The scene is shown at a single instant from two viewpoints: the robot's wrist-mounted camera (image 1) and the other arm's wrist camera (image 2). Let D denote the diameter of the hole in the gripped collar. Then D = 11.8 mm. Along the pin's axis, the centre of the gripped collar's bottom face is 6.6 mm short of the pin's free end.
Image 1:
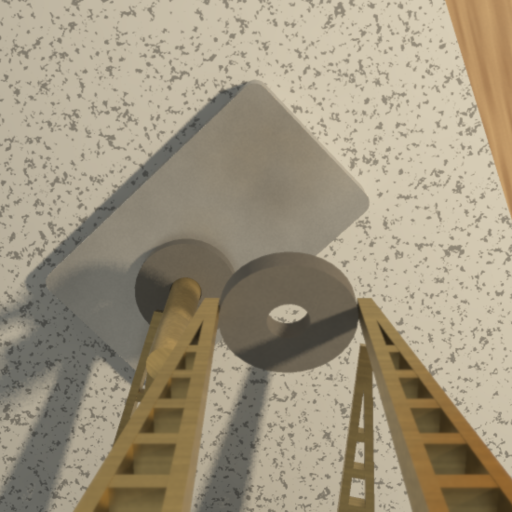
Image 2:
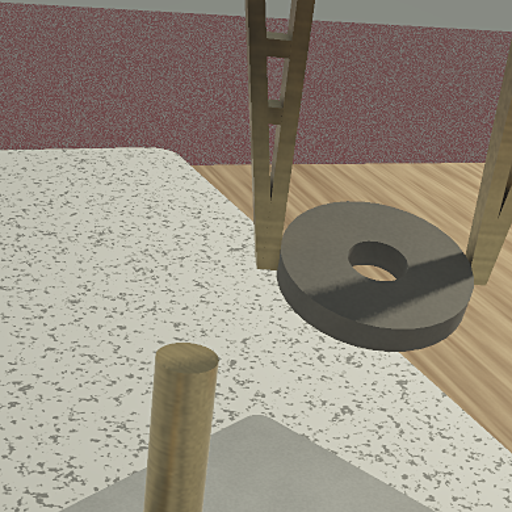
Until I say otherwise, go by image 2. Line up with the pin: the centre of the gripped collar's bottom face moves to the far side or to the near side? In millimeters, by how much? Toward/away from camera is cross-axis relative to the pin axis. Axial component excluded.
27.1 mm to the near side
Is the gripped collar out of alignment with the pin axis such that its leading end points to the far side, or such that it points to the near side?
far side
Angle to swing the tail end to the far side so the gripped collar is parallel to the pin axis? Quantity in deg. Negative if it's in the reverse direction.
15.8
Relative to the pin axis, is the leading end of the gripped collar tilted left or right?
left
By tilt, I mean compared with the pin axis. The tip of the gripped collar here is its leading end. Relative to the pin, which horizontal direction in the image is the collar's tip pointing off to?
Left
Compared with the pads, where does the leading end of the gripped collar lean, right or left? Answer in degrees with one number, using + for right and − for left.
-0.9
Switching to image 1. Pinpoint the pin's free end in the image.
(164, 365)
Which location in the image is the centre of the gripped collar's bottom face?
(287, 306)
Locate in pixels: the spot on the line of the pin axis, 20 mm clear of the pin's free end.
(153, 404)
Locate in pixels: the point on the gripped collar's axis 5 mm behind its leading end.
(288, 319)
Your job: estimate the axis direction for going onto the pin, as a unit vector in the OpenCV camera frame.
[0.00, -0.20, 0.98]
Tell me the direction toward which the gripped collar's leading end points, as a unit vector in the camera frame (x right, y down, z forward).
[-0.01, -0.47, 0.88]
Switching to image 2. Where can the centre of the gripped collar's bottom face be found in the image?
(370, 284)
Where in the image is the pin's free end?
(187, 357)
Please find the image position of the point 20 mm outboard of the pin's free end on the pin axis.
(197, 250)
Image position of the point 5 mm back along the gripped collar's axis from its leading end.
(376, 264)
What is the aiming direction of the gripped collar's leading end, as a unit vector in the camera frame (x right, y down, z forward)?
[-0.17, 0.72, 0.67]
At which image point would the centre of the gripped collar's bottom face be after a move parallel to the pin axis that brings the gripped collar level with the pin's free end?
(365, 315)
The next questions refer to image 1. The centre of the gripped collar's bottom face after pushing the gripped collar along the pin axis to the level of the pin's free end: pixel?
(286, 296)
